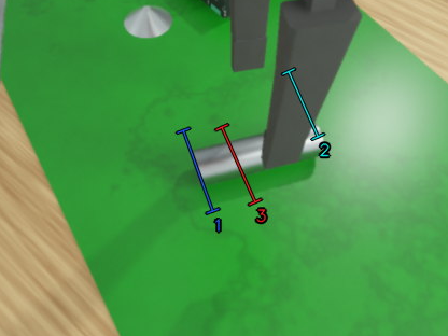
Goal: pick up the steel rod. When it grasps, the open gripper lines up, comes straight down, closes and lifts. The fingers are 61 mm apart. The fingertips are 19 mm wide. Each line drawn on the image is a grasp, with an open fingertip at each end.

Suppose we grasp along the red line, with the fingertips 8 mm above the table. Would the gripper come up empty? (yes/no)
no
